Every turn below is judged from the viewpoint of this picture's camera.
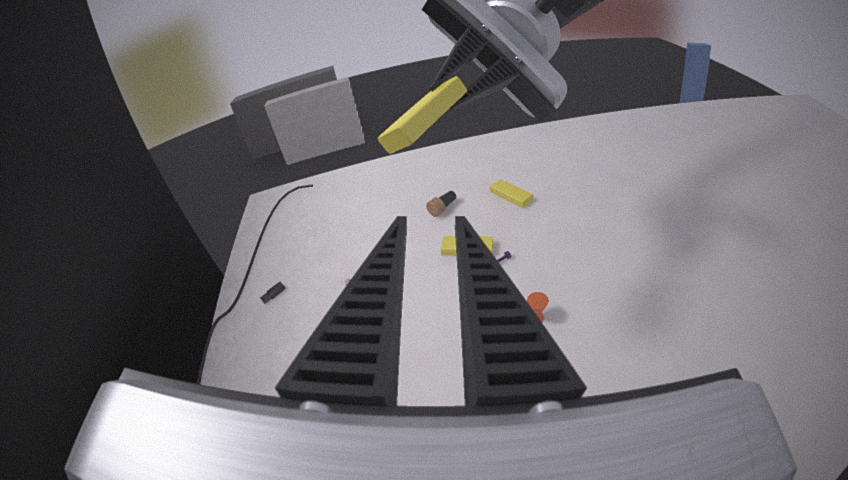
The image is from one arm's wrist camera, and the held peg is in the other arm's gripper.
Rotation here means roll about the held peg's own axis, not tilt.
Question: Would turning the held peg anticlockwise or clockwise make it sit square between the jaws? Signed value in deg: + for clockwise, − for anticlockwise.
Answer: -15
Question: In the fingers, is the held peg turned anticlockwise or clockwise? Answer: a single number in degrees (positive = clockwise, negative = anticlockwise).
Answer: +15
